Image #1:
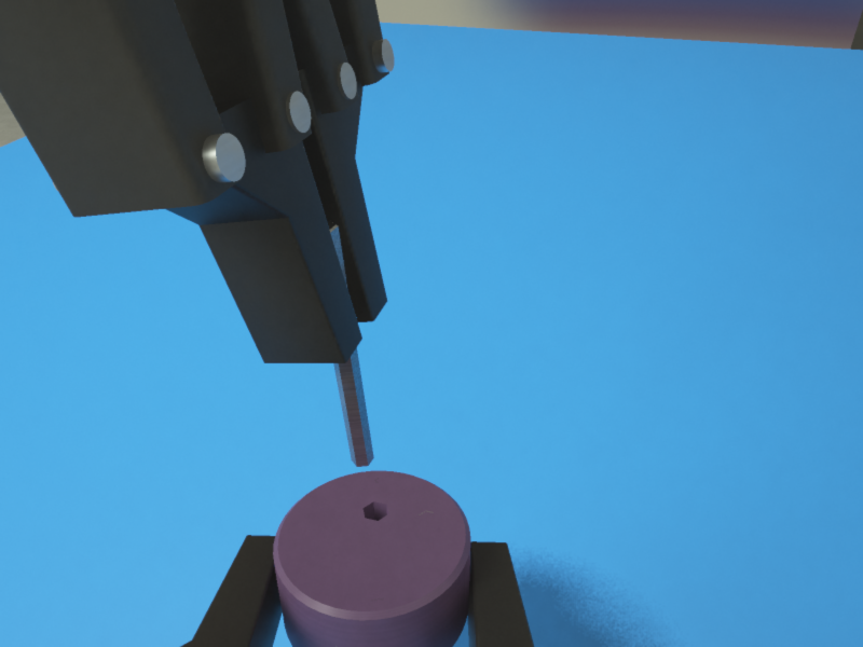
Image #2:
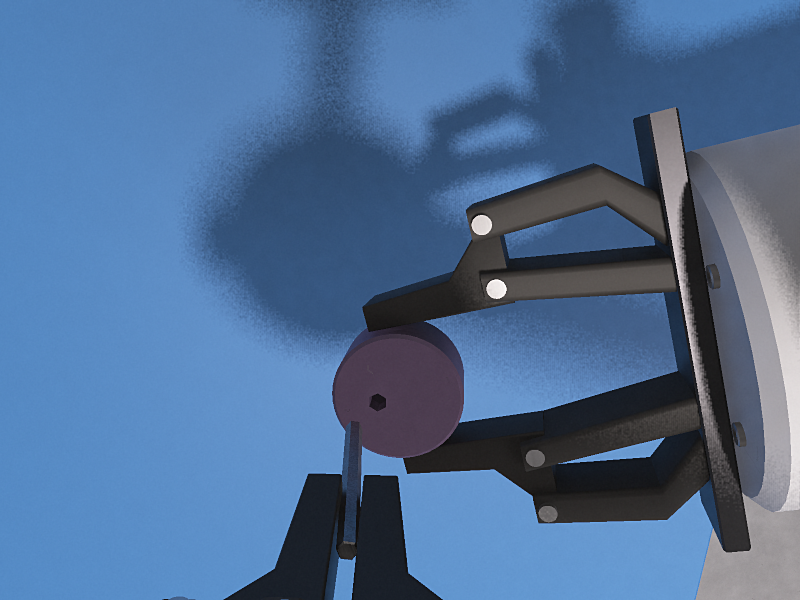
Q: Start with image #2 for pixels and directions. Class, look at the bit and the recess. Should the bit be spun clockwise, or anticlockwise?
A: clockwise
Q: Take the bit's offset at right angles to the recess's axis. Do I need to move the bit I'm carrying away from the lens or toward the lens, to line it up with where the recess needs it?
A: I need to move it toward the lens.
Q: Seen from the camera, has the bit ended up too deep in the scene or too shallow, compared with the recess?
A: Too deep
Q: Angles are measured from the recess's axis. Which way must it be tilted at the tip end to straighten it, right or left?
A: right
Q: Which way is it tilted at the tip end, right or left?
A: left
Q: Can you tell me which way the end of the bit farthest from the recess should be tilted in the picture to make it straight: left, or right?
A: Left
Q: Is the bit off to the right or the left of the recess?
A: It's off to the left.
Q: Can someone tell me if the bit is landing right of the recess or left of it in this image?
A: It's landing left of it.
